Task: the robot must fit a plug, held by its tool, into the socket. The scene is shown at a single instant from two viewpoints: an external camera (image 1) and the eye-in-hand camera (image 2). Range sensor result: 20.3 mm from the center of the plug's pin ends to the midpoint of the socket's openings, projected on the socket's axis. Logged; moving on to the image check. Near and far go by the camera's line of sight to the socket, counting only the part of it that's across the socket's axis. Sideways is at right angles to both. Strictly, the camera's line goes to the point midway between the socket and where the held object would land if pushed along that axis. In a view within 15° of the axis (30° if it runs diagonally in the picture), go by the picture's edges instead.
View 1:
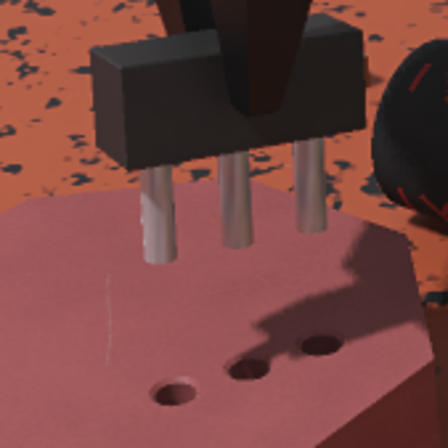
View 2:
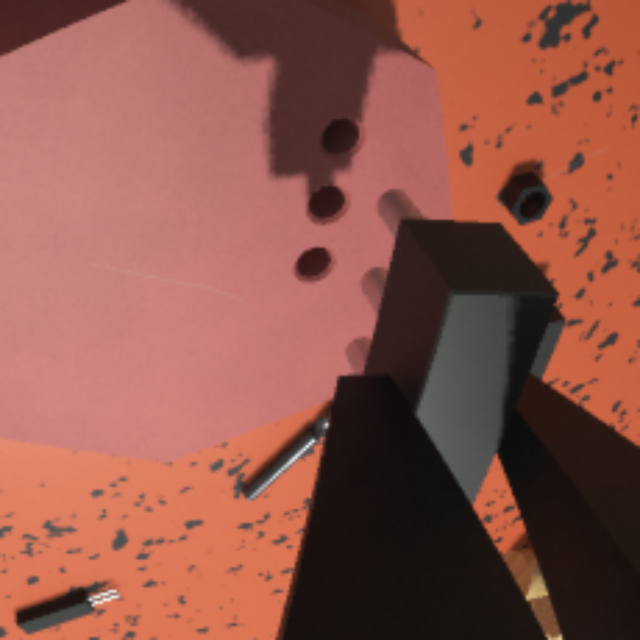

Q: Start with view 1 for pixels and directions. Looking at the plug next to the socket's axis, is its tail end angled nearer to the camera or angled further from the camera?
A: Further
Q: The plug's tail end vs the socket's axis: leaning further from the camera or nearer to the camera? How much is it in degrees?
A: Further, 9 degrees
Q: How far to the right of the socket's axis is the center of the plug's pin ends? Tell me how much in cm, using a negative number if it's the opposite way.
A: 0.04
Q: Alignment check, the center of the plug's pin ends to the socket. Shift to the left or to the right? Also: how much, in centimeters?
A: Left, 0.04 cm
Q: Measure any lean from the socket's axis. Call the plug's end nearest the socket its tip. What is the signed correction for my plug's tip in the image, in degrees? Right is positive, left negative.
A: 3°
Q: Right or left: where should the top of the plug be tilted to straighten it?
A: left
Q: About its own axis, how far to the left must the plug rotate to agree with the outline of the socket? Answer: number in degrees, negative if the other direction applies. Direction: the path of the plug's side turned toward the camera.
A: 0
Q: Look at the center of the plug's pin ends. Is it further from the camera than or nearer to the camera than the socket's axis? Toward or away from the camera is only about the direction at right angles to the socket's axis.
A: Further
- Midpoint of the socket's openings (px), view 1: x=248, y=366
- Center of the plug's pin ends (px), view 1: x=237, y=243
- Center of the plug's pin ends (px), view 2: x=376, y=281
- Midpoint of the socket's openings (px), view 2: x=328, y=204
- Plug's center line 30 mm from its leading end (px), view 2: x=455, y=427
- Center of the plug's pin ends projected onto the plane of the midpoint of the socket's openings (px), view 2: x=323, y=200
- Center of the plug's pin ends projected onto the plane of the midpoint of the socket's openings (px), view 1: x=250, y=361
